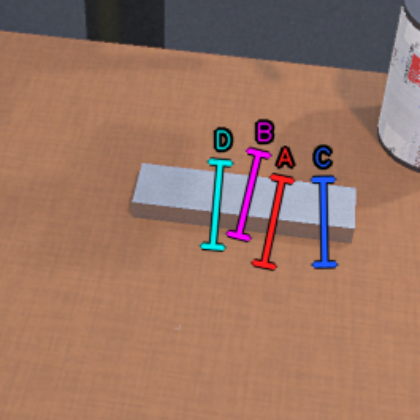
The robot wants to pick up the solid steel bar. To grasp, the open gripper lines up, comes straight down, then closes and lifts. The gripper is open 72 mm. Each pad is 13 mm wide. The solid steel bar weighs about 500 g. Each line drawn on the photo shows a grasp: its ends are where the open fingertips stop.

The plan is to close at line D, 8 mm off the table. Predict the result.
It's held firmly, and lifts cleanly.
